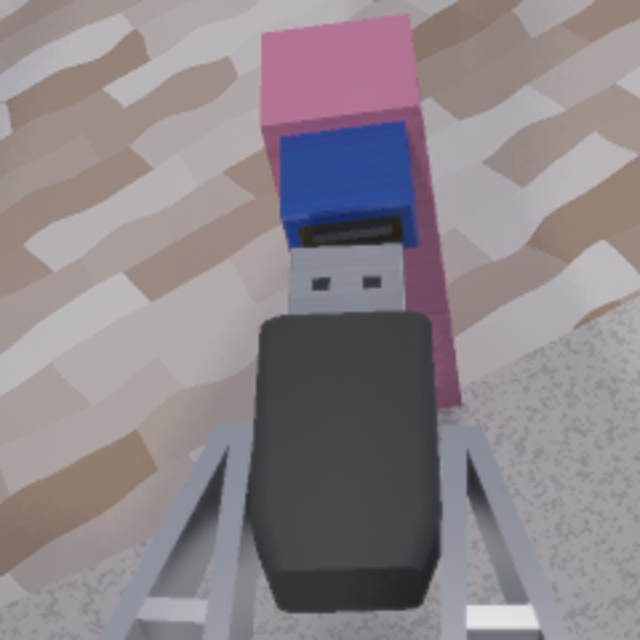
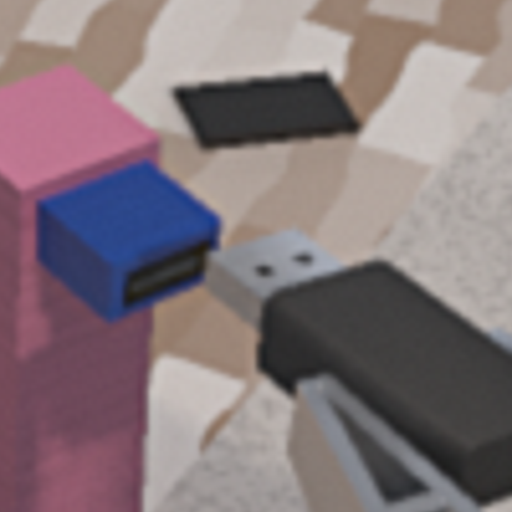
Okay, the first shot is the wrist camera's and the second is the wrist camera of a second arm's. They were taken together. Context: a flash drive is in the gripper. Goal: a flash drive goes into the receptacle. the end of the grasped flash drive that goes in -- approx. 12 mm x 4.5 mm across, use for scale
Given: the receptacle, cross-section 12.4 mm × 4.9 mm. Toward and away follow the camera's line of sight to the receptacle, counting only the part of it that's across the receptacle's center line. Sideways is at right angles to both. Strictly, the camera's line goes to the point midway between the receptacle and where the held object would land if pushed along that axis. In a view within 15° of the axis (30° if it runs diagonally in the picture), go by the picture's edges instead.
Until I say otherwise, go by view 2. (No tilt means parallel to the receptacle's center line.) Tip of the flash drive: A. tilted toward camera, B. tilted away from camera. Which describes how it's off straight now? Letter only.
B

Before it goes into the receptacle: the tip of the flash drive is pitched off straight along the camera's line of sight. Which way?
Away from the lens

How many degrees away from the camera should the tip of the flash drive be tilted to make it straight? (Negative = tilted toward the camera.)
-4°

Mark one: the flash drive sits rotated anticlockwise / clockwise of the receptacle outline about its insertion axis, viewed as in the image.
clockwise

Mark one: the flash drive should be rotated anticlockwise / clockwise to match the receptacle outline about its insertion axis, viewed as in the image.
anticlockwise

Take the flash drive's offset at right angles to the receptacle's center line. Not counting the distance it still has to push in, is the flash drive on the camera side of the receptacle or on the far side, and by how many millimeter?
On the camera side, 7.1 mm.

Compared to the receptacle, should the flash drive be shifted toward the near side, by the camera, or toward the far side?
Toward the far side, 7.1 mm.

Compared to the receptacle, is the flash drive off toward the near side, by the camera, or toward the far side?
Toward the near side, 7.1 mm.

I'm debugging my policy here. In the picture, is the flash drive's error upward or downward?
Upward
